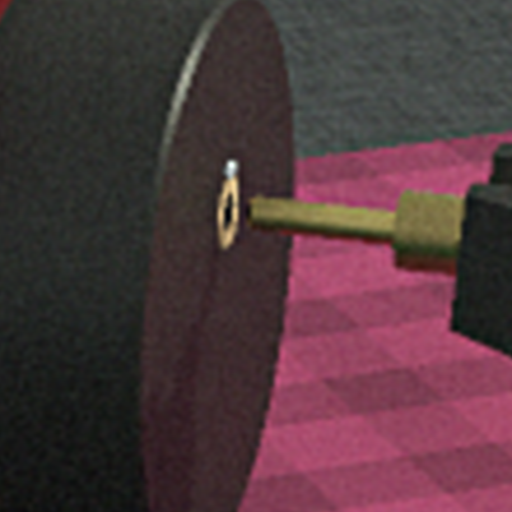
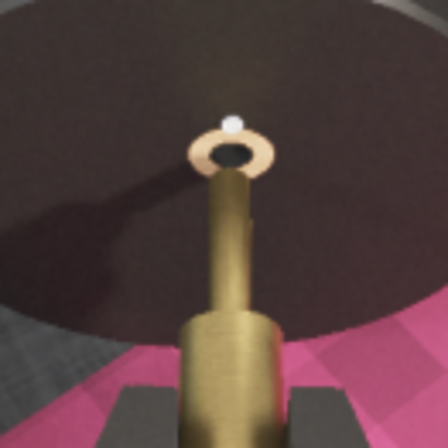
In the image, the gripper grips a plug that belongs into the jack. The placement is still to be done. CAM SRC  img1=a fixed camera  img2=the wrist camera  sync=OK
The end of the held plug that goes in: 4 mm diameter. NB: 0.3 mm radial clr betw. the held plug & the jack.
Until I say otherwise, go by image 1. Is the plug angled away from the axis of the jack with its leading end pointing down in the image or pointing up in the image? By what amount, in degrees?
0.0°
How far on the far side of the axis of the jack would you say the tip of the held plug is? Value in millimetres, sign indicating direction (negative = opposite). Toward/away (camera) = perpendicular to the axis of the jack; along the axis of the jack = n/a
0
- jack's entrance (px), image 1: [228, 211]
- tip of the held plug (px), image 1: [249, 213]
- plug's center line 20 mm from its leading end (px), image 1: [418, 231]
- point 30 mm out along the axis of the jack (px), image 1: [482, 239]
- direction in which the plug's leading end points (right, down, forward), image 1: [-0.96, -0.07, 0.28]
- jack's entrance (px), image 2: [231, 155]
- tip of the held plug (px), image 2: [229, 175]
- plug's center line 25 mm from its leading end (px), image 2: [231, 406]
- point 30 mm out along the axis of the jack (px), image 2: [233, 432]
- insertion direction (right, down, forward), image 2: [-0.01, -0.82, 0.57]
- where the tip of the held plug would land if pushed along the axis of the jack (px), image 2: [229, 154]
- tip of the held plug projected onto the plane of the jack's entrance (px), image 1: [227, 210]
